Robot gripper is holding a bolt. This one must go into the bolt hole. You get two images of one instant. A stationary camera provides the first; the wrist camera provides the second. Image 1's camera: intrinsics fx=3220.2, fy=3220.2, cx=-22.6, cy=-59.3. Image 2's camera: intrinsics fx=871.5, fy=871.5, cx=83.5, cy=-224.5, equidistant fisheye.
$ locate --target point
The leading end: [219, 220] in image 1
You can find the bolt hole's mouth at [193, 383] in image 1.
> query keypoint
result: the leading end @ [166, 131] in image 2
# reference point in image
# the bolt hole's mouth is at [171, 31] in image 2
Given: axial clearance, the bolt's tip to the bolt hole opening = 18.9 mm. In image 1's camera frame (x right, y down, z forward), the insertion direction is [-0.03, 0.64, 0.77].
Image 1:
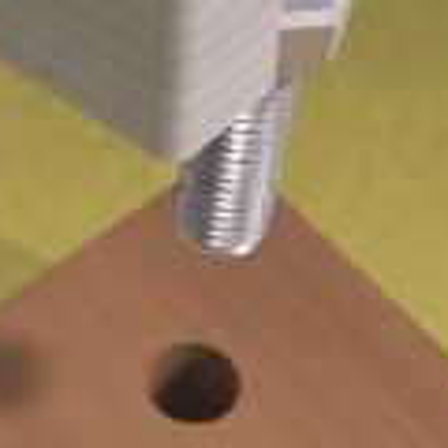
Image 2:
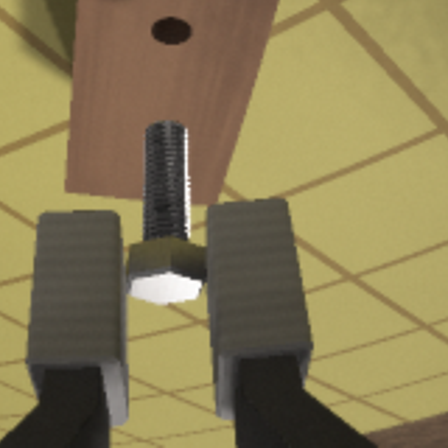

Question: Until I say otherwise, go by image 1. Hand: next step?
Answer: It's lined up and straight, so guide it straight in.
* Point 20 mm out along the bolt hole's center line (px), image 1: [218, 208]
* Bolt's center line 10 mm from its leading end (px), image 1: [239, 119]
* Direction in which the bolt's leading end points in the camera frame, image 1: [-0.07, 0.66, 0.75]
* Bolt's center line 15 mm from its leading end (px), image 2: [165, 223]
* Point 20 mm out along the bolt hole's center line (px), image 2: [165, 136]
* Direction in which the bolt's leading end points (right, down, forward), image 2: [0.06, -0.52, 0.85]
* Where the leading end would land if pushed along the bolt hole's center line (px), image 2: [171, 31]
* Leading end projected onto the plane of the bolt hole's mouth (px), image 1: [195, 384]
